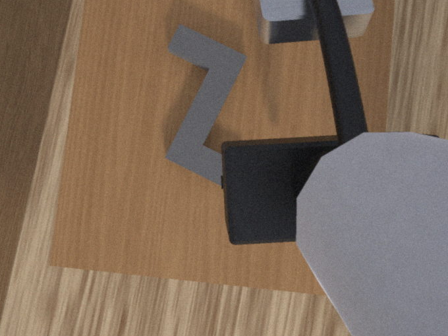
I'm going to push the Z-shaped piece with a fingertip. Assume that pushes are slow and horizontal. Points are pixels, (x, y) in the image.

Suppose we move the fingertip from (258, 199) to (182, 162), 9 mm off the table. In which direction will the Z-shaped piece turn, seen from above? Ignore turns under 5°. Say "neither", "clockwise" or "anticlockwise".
clockwise

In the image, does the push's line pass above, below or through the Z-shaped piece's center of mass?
Below it

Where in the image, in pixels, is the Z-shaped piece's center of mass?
(206, 107)

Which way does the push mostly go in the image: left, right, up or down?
left
